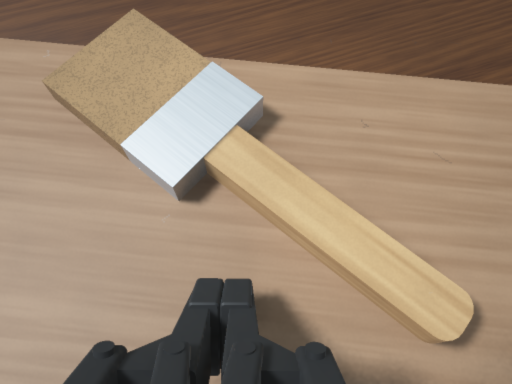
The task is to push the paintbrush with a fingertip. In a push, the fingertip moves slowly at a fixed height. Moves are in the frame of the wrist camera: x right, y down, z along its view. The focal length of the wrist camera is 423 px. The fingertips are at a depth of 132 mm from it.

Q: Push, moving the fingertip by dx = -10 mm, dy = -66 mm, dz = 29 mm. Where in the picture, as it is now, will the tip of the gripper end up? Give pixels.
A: [204, 115]

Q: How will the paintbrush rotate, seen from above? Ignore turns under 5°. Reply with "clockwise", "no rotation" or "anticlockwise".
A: no rotation

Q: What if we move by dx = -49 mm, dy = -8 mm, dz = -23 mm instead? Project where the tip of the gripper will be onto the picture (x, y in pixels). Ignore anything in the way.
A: [27, 303]

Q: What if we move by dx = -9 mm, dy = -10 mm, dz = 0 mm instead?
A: [197, 278]
